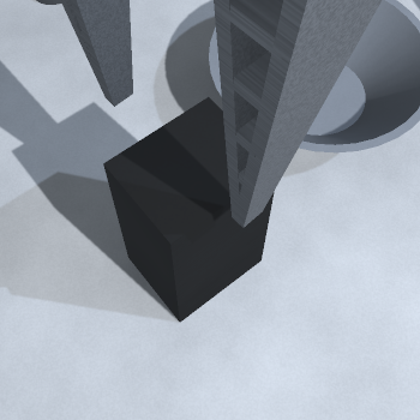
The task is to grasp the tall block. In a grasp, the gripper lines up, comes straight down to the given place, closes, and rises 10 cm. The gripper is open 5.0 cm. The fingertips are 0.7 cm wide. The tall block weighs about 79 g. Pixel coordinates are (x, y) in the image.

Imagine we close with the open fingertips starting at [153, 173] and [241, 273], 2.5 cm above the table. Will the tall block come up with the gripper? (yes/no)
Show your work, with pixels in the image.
Way in: clear.
The fingers overlap it by 4.3 cm from their tips.
Width at the pads: 3.2 cm
Once gripped, the pads press on it head-on.
Weight: about 79 g
Center of mass: [193, 218], 0.3 cm horizontally from the middle of where it's gripped
The pads can hold that.
Answer: yes
